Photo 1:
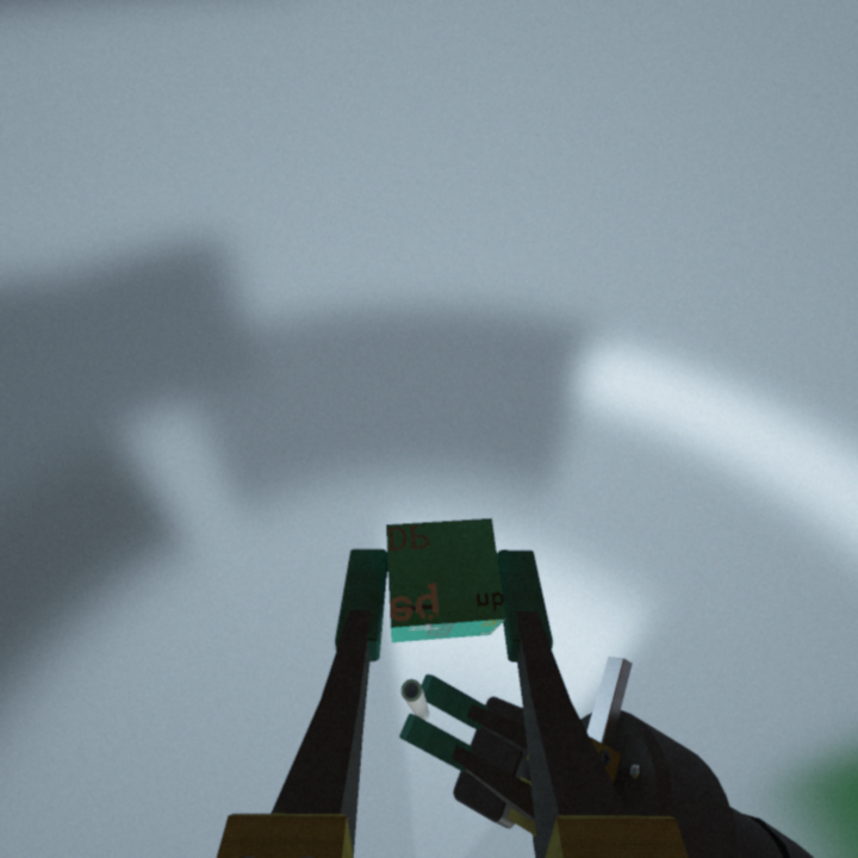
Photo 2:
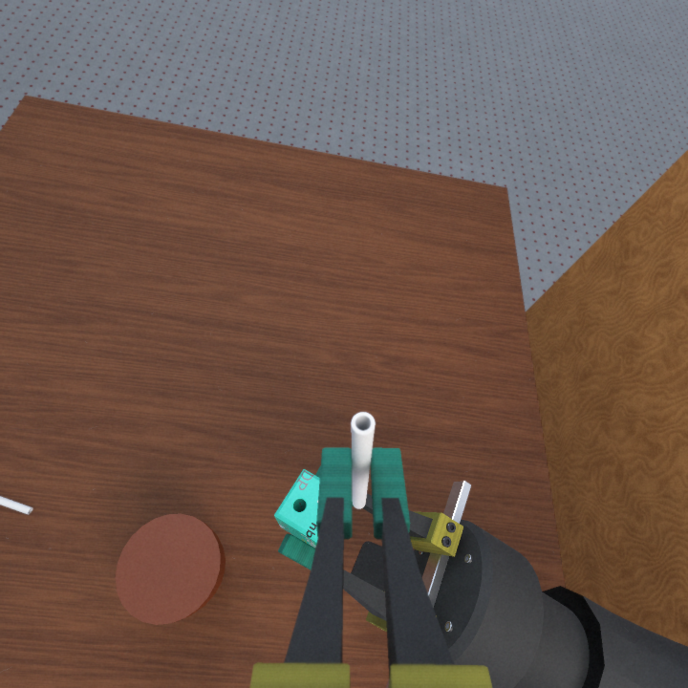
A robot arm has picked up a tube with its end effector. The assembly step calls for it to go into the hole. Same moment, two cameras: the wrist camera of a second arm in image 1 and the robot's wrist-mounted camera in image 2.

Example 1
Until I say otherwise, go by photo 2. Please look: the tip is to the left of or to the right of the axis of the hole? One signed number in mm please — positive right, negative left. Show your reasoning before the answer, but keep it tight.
Tip at (359, 501), hole at (299, 505)
Gap along the axis ≈ 16.5 mm
Pushed straight in, it lands at (358, 511)
Its miss has a component of 57.2 px right
Scale that way ≈ 2.04 px/mm
Offset = 57.2 / 2.04 = 28.0 mm
Answer: +28.0

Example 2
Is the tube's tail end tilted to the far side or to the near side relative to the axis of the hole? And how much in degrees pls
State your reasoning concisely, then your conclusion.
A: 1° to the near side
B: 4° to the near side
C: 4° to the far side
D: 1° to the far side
Tip at (359, 501)
50 mm back along its center line: (360, 474)
If it were straight, that would be at (359, 463)
The difference has a component of 10.6 px to the near side
At about 2.7 px/mm, that's 10.6 / 2.7 = 3.9 mm
Its tail end leans asin(3.9 / 50) = 4° that way, so its tip points to the far side
Answer: B

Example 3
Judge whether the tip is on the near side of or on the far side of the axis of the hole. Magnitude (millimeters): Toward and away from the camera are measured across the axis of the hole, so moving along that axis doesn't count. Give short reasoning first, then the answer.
Photo 2: tip at (359, 501), hole at (299, 505)
Photo 1: tip at (411, 690), hole at (447, 580)
Let g be the gap along the axis, d the offset away from photo 2's camera, and s the offset to the right in photo 2
s ≈ 28.1 mm
In photo 2 it looks -9.5 mm out along the axis: 0.28 g + 0.94 d - 0.2 s = -9.5
In photo 1 it looks 32.6 mm out along the axis: 0.24 g - 0.3 d + 0.92 s = 32.6
Solving: g = 16.7 mm, d = -9.1 mm
Answer: 9.1 mm to the near side
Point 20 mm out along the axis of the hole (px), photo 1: (442, 595)
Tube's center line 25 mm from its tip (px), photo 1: (415, 698)
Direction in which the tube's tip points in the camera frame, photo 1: [-0.02, -0.51, -0.86]
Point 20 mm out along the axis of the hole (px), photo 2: (295, 492)
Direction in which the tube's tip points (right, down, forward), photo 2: [0.02, 0.51, 0.86]
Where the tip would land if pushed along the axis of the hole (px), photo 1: (412, 686)
